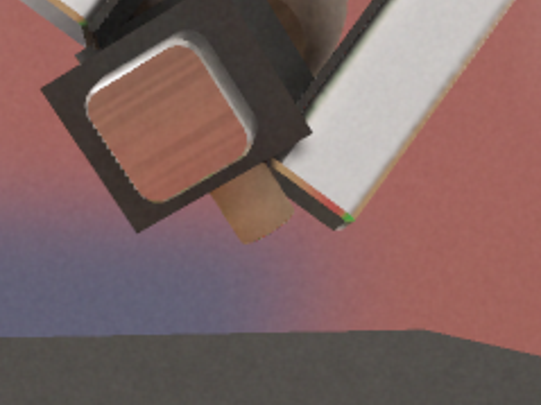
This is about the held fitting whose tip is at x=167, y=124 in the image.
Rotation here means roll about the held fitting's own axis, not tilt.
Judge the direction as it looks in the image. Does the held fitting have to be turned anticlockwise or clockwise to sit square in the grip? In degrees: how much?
Anticlockwise, 24 degrees
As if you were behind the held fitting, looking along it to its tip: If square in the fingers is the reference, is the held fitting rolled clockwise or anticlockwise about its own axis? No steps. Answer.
Anticlockwise
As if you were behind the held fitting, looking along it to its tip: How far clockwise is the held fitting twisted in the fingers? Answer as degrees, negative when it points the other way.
-24
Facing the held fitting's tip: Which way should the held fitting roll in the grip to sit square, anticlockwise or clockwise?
Anticlockwise
